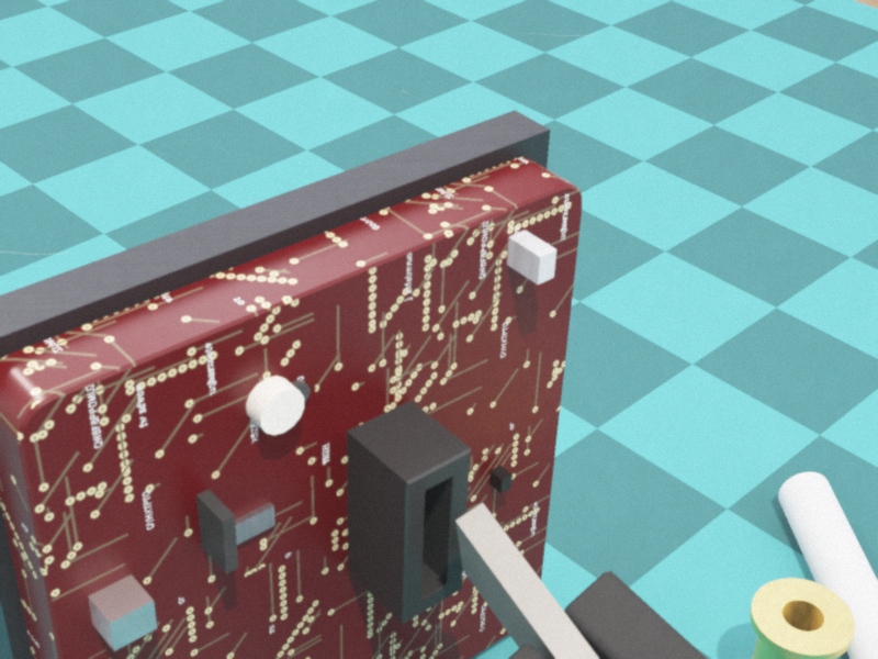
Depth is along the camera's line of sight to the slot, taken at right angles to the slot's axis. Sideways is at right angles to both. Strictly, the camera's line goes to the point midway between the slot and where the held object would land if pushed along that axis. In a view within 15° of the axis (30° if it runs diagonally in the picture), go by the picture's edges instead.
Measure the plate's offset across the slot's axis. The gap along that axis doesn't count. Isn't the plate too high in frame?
Yes
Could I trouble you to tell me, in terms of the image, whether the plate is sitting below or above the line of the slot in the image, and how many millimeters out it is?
Above, 4 mm
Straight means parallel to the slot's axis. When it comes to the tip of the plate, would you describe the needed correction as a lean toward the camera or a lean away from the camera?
Away
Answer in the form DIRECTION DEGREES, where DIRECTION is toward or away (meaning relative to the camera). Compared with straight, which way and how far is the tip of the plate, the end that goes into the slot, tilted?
toward 14
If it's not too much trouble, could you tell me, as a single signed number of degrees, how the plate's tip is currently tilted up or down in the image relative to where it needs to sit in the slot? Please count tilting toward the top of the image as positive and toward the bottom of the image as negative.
+12°
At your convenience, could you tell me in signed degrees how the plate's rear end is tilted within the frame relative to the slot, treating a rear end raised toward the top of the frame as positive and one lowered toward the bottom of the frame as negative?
-12°
